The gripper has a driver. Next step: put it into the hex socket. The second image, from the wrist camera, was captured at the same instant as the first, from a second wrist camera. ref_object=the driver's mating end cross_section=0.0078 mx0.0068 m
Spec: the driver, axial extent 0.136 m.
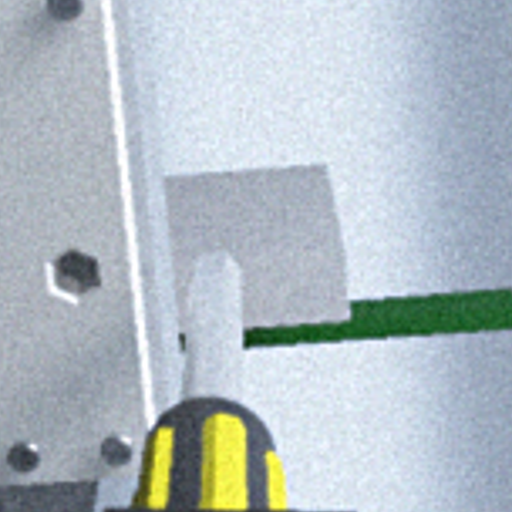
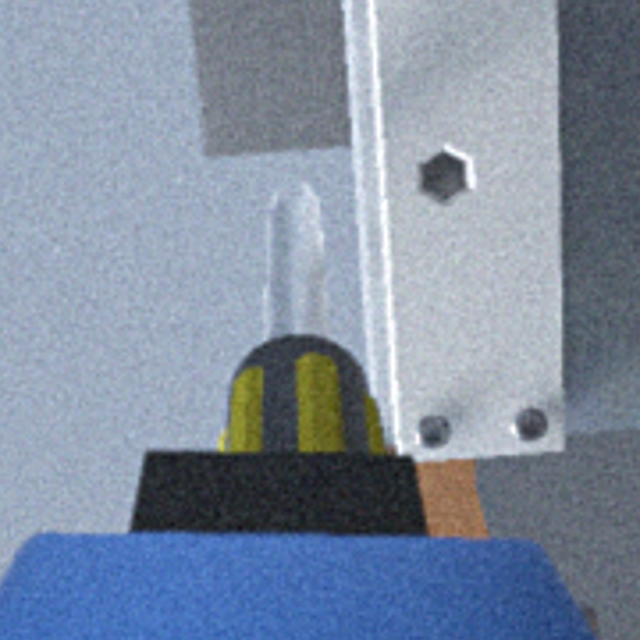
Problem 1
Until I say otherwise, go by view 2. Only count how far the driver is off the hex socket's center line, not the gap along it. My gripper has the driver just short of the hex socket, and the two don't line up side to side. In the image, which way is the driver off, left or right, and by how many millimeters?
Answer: Left, 23.2 mm
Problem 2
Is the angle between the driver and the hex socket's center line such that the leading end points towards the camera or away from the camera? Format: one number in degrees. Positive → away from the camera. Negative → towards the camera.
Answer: +1
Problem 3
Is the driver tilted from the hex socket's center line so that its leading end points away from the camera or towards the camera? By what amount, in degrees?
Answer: Away, 1°
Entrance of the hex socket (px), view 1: [73, 275]
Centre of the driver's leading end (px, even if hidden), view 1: [216, 271]
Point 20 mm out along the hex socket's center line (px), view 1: [59, 313]
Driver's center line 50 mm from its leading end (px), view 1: [211, 390]
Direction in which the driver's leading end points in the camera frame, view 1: [0.00, -0.35, 0.94]
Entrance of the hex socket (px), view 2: [445, 176]
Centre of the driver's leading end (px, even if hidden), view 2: [294, 202]
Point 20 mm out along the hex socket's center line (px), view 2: [460, 219]
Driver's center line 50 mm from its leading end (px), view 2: [297, 327]
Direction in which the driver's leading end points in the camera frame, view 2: [0.00, -0.35, 0.94]
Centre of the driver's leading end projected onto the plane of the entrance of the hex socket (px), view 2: [293, 190]
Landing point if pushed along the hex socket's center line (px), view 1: [216, 262]
